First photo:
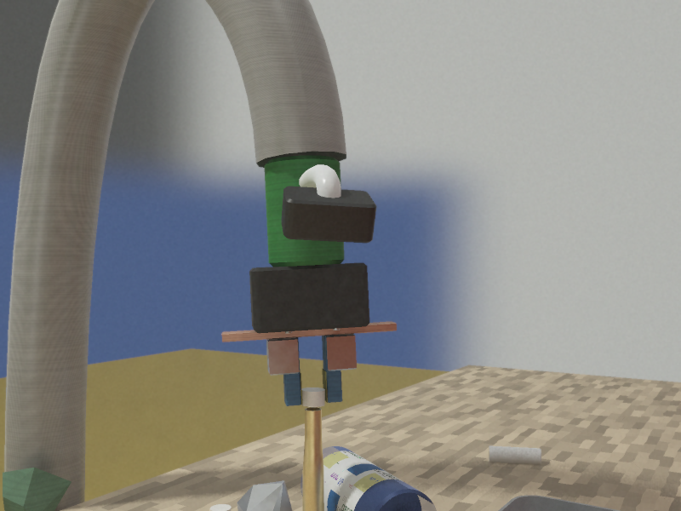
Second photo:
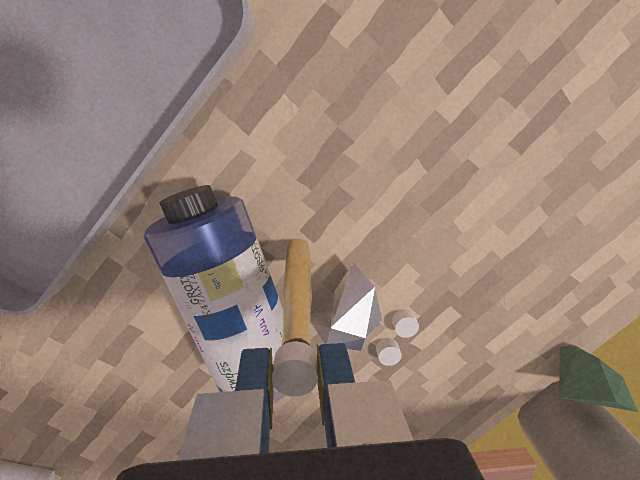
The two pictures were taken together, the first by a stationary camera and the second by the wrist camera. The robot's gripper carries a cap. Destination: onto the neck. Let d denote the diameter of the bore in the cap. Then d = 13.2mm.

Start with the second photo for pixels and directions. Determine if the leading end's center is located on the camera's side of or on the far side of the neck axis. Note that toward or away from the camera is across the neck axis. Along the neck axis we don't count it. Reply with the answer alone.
far side
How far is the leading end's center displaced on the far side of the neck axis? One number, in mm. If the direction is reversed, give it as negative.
2
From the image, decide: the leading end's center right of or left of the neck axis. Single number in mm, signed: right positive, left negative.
0
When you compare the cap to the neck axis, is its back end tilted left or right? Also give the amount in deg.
1.3° left
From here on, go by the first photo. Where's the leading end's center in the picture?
(312, 404)
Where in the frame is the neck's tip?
(313, 408)
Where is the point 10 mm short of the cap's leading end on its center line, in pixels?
(313, 390)
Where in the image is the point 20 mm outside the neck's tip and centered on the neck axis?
(313, 381)
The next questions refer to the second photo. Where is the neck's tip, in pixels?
(296, 350)
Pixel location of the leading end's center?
(295, 359)
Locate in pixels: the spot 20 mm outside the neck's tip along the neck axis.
(295, 386)
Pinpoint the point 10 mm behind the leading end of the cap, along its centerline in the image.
(294, 376)
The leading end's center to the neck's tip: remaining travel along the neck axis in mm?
3 mm
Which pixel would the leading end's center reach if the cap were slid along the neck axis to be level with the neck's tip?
(295, 354)
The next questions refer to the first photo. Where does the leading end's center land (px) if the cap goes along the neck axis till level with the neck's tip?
(312, 408)
